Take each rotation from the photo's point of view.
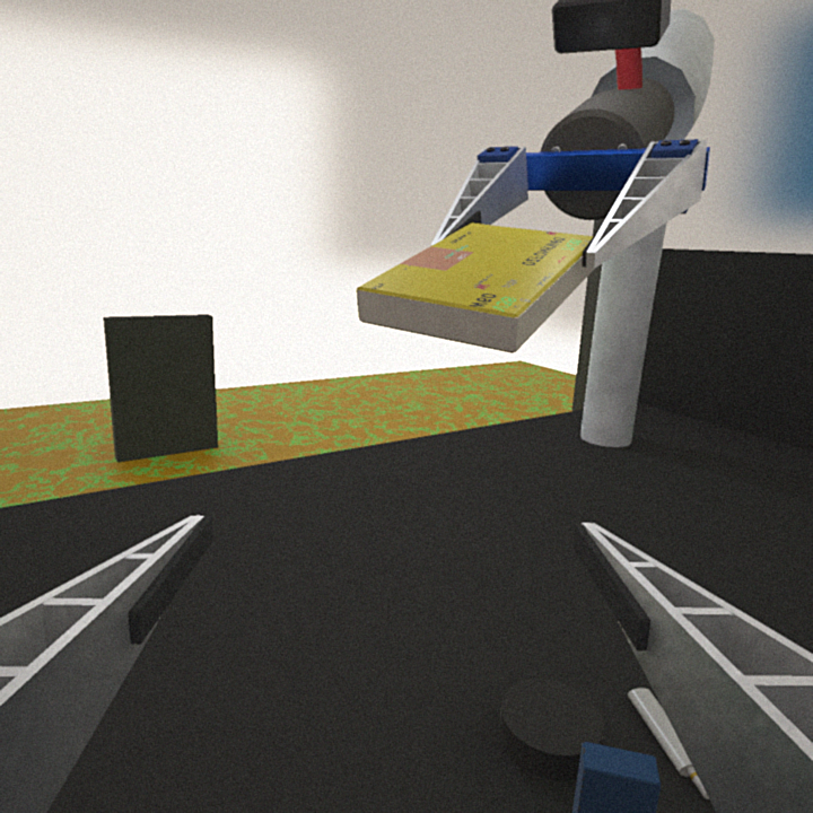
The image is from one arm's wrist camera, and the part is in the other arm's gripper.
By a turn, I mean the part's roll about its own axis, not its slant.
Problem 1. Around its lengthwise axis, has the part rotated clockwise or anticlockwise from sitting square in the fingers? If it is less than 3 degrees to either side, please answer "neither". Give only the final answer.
Clockwise
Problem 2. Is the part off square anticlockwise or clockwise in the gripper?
Clockwise
